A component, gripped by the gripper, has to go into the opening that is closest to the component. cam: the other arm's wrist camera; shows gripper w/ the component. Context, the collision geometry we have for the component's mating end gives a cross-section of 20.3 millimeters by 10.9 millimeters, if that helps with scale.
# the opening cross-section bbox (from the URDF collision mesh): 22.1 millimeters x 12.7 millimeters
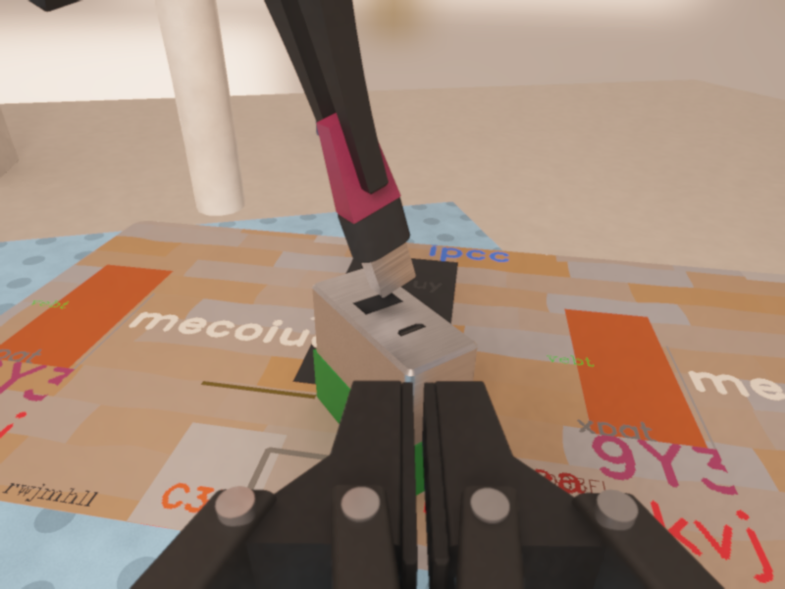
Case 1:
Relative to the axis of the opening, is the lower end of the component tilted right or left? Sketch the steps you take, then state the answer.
Lower end at (393, 283)
50 mm back along its center line: (365, 195)
If it were straight, that would be at (395, 185)
The difference has a component of 29.4 px left
At about 2.27 px/mm, that's 29.4 / 2.27 = 13.0 mm
Its top leans asin(13.0 / 50) = 15° that way, so its lower end points right
Answer: Right

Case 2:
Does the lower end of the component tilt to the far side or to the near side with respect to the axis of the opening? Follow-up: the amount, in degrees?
Far side, 9°

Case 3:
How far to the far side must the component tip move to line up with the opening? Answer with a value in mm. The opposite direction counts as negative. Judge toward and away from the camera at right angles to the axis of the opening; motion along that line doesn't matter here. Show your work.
Lower end at (393, 283), opening at (378, 302)
Gap along the axis ≈ 7.9 mm
Pushed straight in, it lands at (393, 296)
Its miss has a component of 5.8 px to the far side
Scale that way ≈ 1.06 px/mm
Offset = 5.8 / 1.06 = 5.5 mm
Answer: -5.5

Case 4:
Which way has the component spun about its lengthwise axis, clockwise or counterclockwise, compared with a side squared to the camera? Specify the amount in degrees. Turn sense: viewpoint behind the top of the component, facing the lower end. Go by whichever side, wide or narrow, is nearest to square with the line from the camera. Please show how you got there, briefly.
Across its lower end, its midline runs from (377, 293) to (408, 273)
Square to the camera, that would run from (374, 289) to (412, 277)
So it's rolled about 25° counterclockwise
Answer: Counterclockwise, 25°

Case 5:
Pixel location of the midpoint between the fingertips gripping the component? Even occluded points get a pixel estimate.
(362, 182)

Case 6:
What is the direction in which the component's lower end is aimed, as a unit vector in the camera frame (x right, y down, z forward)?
[0.24, 0.75, 0.62]

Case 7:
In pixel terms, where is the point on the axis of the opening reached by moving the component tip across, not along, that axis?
(378, 288)
